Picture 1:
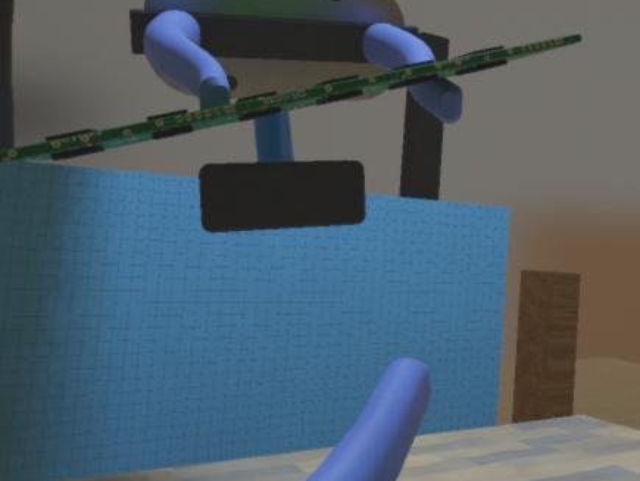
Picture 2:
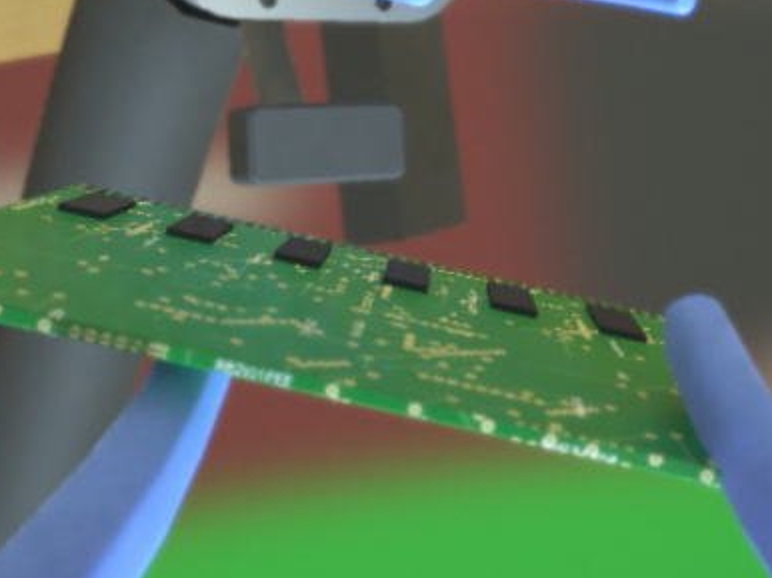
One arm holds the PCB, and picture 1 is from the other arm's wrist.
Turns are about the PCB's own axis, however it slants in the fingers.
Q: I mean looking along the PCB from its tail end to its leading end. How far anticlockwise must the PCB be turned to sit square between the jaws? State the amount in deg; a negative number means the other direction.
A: 13.4

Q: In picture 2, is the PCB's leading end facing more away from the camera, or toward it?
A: away
